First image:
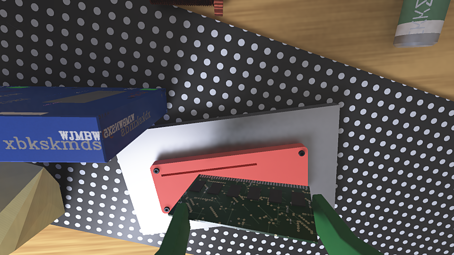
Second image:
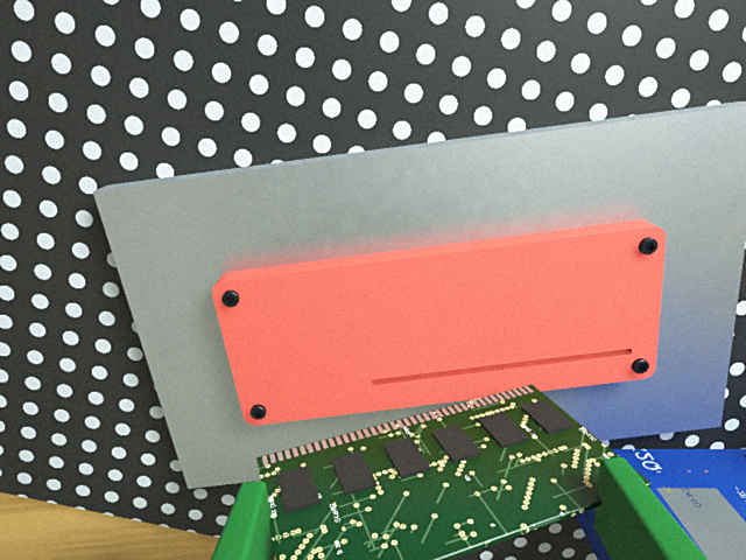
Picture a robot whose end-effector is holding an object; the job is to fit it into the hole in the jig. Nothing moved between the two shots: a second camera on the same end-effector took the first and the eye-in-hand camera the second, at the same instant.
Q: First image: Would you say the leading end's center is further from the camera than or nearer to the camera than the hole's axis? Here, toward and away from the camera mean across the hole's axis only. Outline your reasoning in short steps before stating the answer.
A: The first image: leading end at [249, 180], hole at [208, 169]
The second image: leading end at [405, 419], hole at [500, 367]
Let g be the gap along the axis, d the offset away from the first image's camera, and s the offset to the right in the first image
s ≈ 33.1 mm
In the first image it looks 3.9 mm out along the axis: 0.51 g + 0.85 d - 0.16 s = 3.9
In the second image it looks 2.6 mm out along the axis: 0.55 g - 0.75 d - 0.36 s = 2.6
Solving: g = 22.6 mm, d = -2.8 mm
Answer: nearer

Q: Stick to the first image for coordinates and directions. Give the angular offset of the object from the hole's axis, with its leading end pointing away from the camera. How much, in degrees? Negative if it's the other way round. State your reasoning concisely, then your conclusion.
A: If it were straight, the object would be seen about 34° from end-on
It's seen about 35° from end-on
Its tail end leans 35 - 34 = 1° further from the camera, so its leading end points nearer to the camera
Answer: -1

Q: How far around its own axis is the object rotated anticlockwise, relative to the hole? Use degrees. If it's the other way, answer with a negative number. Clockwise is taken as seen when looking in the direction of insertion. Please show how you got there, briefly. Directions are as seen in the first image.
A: Across its leading end, its midline runs from [201, 175] to [306, 186]
Matched to the hole, that would run from [201, 177] to [306, 183]
So it's rolled about 3° clockwise
Answer: -3
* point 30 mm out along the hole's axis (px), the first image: [205, 190]
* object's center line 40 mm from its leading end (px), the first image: [236, 219]
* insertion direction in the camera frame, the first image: [-0.01, -0.31, 0.95]
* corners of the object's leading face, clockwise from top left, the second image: [263, 455], [526, 385], [525, 389], [264, 460]
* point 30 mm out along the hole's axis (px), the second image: [528, 423]
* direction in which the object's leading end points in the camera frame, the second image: [-0.32, -0.31, 0.89]
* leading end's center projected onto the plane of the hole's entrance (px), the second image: [399, 378]
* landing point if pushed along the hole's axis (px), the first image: [246, 165]
